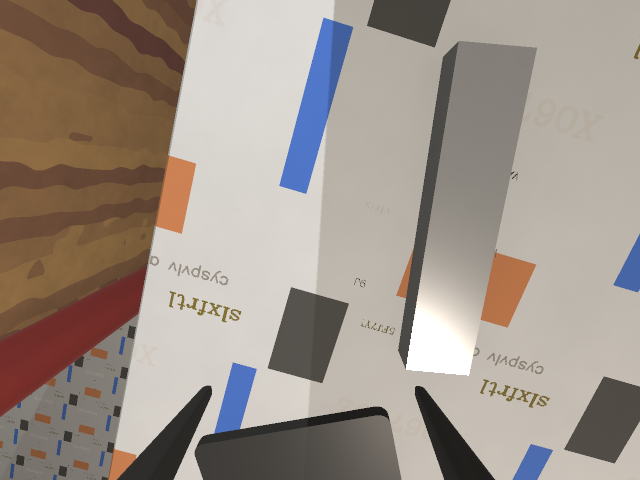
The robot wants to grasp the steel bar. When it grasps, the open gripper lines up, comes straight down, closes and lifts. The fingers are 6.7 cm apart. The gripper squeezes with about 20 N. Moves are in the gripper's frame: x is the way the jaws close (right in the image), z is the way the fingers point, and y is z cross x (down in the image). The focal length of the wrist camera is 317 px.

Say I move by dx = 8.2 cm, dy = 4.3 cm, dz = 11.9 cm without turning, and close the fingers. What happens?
It swings in the fingers, since they grip too far from its center of mass.
